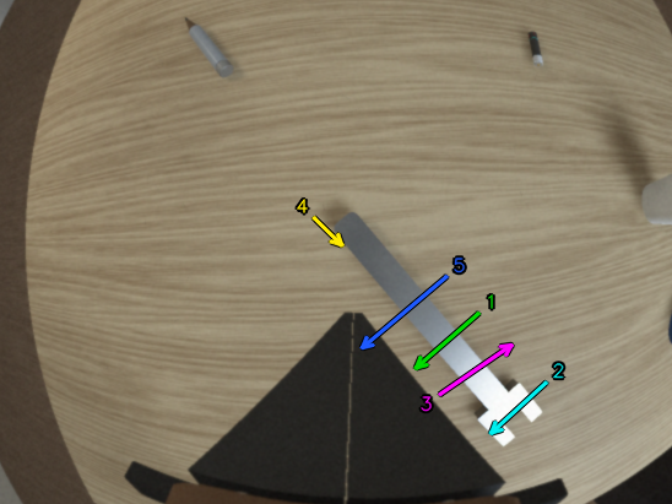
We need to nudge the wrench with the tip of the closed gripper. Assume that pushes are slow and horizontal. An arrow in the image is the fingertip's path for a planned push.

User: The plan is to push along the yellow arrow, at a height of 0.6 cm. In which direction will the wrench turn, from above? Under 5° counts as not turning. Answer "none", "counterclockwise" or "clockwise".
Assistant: none
